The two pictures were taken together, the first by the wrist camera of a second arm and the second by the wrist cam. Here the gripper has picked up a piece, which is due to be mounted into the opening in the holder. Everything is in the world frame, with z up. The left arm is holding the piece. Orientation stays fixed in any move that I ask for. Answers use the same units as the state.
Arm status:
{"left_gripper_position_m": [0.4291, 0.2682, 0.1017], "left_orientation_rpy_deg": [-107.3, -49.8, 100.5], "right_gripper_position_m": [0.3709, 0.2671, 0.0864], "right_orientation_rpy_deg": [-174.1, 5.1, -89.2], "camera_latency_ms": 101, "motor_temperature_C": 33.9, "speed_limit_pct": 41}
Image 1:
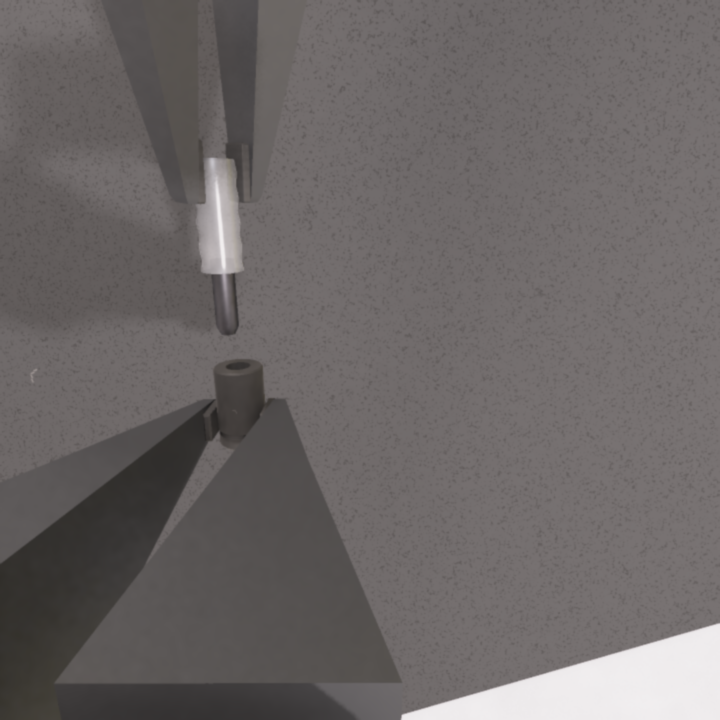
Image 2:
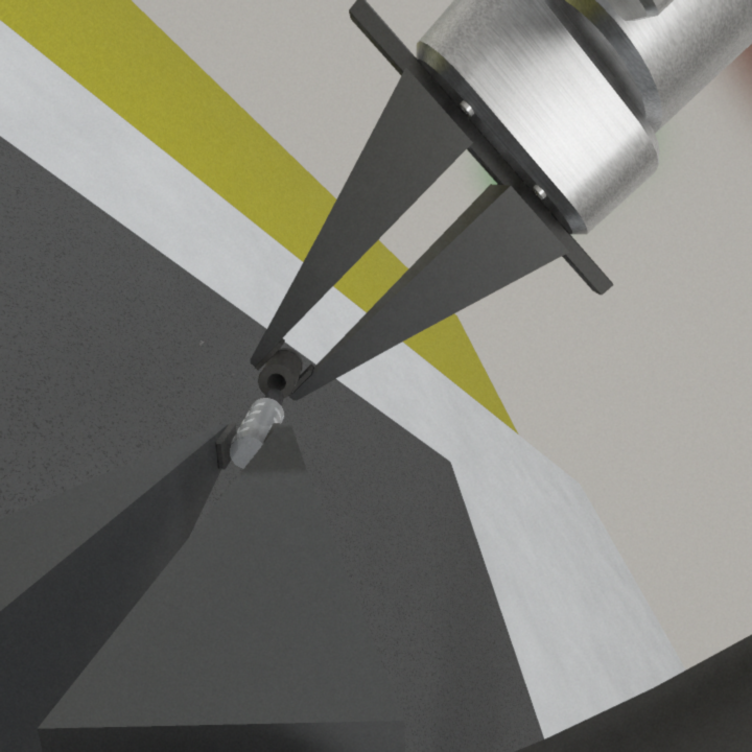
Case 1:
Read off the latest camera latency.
101 ms

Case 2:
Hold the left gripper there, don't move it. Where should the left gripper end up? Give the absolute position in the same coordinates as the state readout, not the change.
[0.4291, 0.2682, 0.1017]
